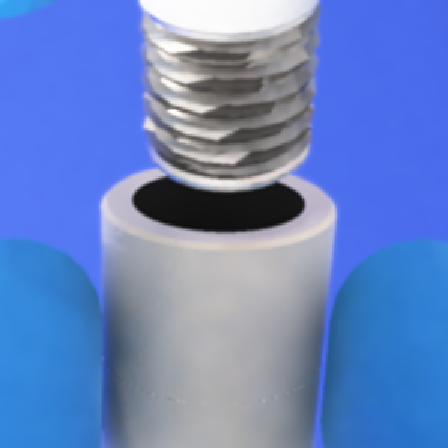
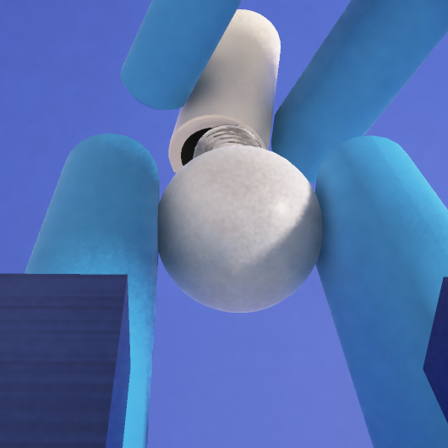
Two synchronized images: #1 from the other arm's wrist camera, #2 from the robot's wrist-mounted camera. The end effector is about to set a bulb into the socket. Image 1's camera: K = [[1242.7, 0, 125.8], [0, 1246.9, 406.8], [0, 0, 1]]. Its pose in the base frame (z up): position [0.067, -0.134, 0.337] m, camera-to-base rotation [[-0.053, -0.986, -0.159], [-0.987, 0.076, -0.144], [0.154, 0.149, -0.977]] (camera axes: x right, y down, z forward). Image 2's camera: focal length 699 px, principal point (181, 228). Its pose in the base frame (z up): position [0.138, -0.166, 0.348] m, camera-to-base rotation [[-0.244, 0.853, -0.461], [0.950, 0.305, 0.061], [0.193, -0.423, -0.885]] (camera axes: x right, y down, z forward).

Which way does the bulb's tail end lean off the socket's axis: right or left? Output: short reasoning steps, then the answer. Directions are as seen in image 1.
Leading end at (227, 147)
10 mm back along its center line: (229, 15)
If it were straight, that would be at (234, 2)
The difference has a component of 4.7 px left
At about 15.09 px/mm, that's 4.7 / 15.09 = 0.3 mm
Its tail end leans asin(0.3 / 10) = 2° that way, so its leading end points right
Answer: left
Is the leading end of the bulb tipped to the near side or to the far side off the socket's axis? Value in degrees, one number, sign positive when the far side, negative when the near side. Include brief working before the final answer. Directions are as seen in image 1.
If it were straight, the bulb would be seen about 72° from end-on
It's seen about 57° from end-on
Its tail end leans 72 - 57 = 15° to the near side, so its leading end points to the far side
Answer: 15
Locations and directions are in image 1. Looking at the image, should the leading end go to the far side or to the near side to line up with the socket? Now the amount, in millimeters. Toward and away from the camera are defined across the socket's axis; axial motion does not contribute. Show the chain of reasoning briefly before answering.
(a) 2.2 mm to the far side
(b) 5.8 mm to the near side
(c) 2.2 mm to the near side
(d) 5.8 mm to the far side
Image 1: leading end at (227, 147), socket at (218, 200)
Image 2: leading end at (227, 155), socket at (217, 158)
Let g be the gap along the axis, d the offset away from image 1's camera, and s the offset to the right in image 1
s ≈ 0.5 mm
In image 1 it looks 3.7 mm out along the axis: 0.94 g + 0.35 d = 3.7
In image 2 it looks -1.0 mm out along the axis: 0.58 g + 0.76 d - 0.3 s = -1.0
Solving: g = 6.1 mm, d = -5.8 mm
Answer: d
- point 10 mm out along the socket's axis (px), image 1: (224, 70)
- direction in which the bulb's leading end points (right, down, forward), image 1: [0.05, 0.71, 0.70]
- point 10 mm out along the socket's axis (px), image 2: (210, 192)
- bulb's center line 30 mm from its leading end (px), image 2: (240, 243)
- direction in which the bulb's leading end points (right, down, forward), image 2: [0.00, -0.48, 0.88]
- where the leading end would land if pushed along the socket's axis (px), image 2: (231, 135)
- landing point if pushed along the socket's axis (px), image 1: (224, 228)
